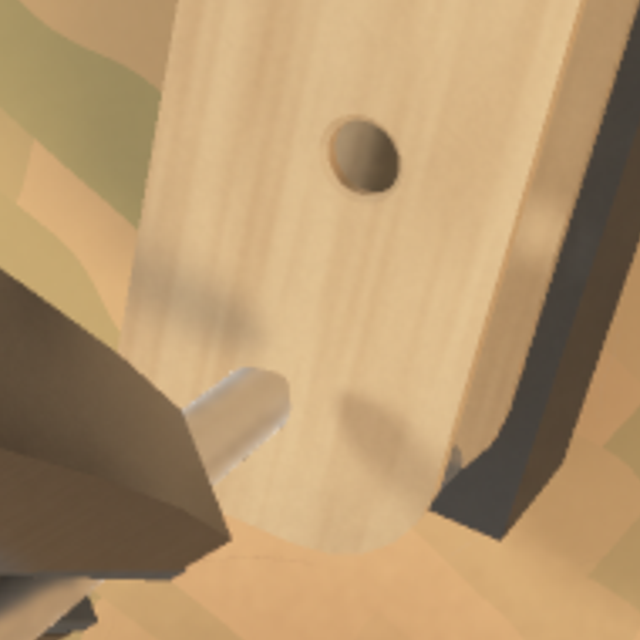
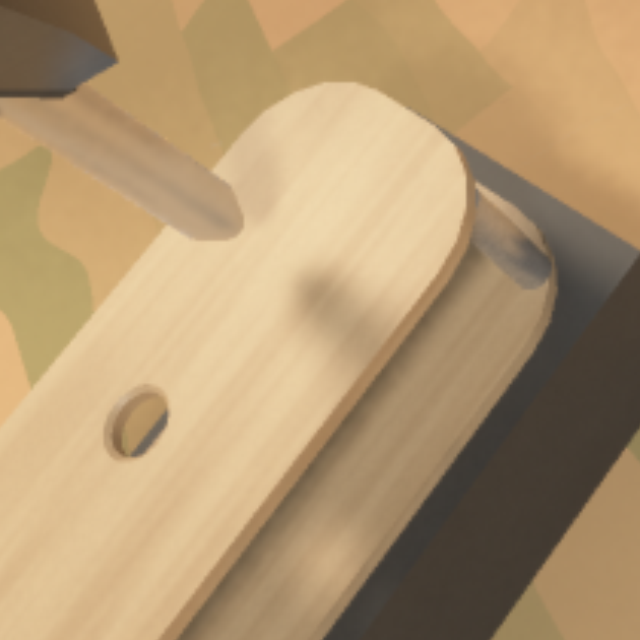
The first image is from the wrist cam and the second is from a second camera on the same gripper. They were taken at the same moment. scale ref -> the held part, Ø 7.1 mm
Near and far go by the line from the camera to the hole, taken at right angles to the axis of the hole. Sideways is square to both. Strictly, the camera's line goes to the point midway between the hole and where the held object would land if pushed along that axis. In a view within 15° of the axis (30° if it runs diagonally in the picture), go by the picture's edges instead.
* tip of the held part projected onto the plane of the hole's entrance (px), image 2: [272, 255]
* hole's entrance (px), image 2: [136, 422]
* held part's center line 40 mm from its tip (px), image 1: [59, 557]
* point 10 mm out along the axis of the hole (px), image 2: [75, 393]
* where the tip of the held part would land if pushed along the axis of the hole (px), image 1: [309, 361]
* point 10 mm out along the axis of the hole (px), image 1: [315, 182]
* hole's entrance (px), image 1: [360, 159]
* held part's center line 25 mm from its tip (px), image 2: [69, 118]
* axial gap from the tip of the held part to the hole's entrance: 0.0078 m
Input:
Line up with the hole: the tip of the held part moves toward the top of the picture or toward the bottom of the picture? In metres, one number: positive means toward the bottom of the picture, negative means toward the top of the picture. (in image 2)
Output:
+0.0230
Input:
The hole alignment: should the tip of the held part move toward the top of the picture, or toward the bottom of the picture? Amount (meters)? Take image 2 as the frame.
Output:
down, 0.0230 m
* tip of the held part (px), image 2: [232, 226]
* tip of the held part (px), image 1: [274, 386]
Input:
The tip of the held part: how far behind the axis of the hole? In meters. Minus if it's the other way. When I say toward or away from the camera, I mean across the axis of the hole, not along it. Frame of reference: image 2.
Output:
-0.0034
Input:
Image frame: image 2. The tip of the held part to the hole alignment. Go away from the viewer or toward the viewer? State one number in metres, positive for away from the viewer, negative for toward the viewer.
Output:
+0.0034
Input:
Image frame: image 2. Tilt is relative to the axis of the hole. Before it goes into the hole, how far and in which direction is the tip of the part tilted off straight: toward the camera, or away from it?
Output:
3° toward the camera
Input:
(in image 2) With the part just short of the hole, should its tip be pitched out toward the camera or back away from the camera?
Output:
Back away from the camera
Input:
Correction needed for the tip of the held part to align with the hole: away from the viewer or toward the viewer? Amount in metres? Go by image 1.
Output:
toward, 0.0186 m
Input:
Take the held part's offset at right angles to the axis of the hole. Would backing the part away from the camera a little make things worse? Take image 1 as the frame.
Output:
Yes
